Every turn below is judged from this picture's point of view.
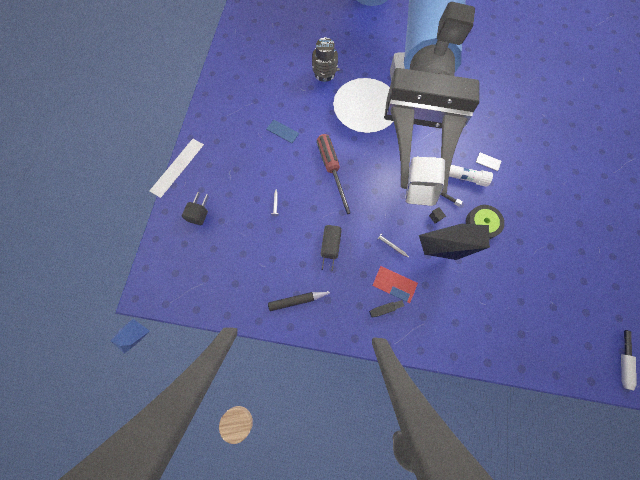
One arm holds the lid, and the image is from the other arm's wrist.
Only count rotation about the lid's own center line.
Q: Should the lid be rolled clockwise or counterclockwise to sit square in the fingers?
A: clockwise

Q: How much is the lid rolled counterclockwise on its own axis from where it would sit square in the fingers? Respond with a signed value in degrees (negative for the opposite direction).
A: 10
